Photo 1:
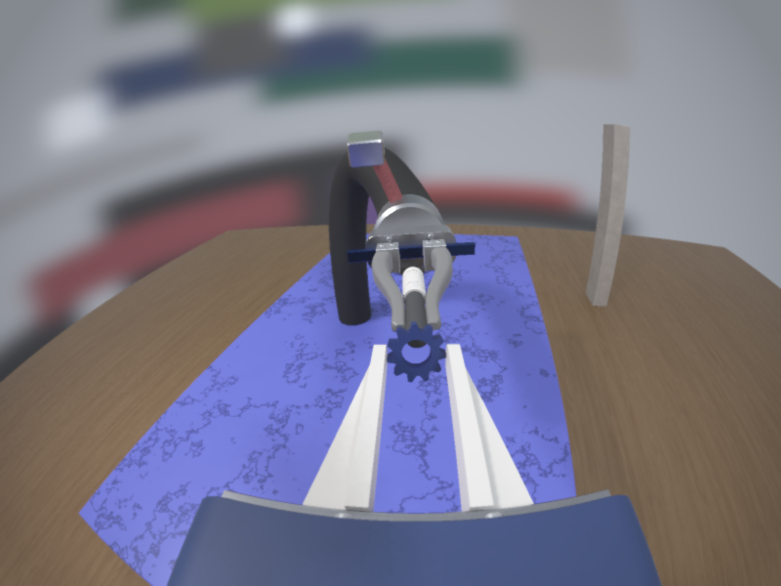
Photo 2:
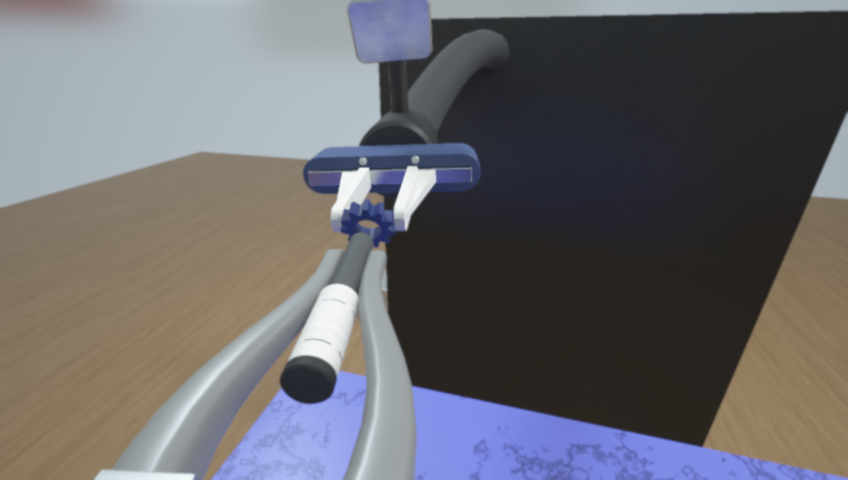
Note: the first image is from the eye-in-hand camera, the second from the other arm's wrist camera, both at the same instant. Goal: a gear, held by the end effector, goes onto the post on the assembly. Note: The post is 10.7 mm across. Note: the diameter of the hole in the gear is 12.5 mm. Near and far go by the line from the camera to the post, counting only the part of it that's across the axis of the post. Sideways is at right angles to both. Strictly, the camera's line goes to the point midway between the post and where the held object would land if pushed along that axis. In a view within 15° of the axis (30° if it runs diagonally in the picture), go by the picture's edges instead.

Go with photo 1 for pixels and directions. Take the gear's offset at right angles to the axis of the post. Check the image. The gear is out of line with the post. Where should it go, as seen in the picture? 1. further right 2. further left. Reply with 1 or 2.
1
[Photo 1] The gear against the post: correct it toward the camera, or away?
away
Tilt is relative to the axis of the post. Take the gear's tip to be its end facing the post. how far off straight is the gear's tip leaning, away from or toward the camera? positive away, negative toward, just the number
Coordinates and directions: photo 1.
+20°
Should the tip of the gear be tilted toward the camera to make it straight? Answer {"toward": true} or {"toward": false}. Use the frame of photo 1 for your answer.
{"toward": true}
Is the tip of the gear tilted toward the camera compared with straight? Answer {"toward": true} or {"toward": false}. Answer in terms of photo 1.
{"toward": false}
